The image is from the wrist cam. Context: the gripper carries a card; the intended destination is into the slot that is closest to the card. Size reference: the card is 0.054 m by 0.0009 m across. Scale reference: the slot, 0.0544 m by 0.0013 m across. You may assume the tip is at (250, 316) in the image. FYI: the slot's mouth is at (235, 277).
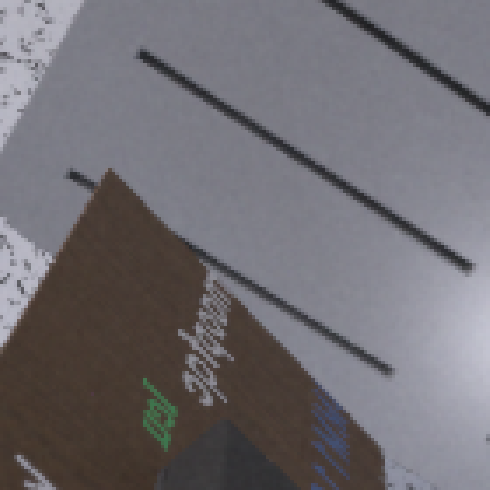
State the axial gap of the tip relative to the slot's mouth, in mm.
11.3

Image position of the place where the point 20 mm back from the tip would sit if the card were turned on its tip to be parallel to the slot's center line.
(243, 373)

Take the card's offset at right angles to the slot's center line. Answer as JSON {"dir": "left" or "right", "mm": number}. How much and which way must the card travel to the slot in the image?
{"dir": "left", "mm": 2.9}

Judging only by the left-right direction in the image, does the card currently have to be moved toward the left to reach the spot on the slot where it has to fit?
Yes

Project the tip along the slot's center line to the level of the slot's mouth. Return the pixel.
(254, 288)

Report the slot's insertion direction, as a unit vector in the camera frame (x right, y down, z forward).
[0.04, -0.43, 0.90]

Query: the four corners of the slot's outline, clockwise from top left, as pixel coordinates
(77, 173), (389, 368), (384, 375), (73, 181)

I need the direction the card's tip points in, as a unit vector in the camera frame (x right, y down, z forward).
[0.04, -0.43, 0.90]

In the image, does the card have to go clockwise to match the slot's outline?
No.

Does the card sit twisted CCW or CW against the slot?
It sits twisted 15° CW.

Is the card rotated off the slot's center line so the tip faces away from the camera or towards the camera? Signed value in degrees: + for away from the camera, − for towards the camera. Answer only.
0

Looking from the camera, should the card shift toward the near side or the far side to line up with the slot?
Near side

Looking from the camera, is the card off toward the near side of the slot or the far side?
Far side

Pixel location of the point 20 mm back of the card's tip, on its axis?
(243, 373)

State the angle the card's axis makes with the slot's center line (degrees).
0
